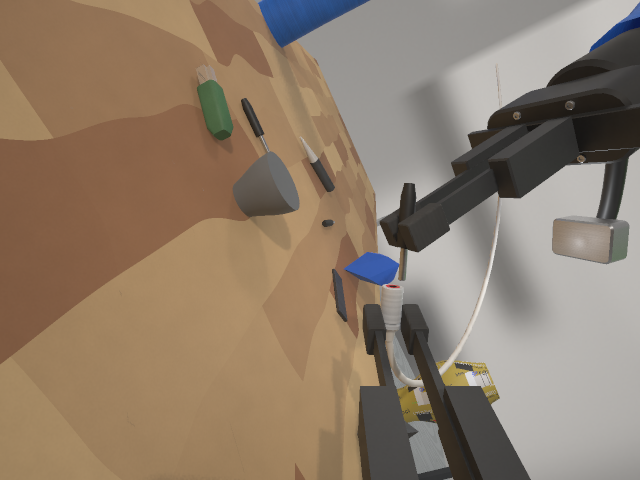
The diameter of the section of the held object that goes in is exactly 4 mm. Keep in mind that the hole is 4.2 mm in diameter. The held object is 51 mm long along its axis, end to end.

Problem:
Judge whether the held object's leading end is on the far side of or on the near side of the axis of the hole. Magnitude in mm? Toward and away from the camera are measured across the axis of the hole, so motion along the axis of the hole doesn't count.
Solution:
Hard to tell from this view: probably between 5 mm to the near side and 5 mm to the far side. A closer look or another angle would help.
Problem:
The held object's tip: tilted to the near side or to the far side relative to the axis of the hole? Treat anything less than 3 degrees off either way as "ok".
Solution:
ok
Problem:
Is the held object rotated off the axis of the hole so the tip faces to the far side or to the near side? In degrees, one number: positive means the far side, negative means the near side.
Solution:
0
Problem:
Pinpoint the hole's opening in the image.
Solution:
(392, 286)
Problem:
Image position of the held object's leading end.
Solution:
(401, 280)
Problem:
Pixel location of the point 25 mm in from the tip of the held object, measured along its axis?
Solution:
(405, 233)
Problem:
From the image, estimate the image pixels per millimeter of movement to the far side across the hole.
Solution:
0.4
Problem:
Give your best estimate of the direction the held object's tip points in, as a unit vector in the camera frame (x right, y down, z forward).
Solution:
[-0.05, 0.99, 0.12]
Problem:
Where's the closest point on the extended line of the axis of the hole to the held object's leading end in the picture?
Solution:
(393, 279)
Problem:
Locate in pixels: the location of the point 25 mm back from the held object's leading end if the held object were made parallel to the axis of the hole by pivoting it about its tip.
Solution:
(405, 233)
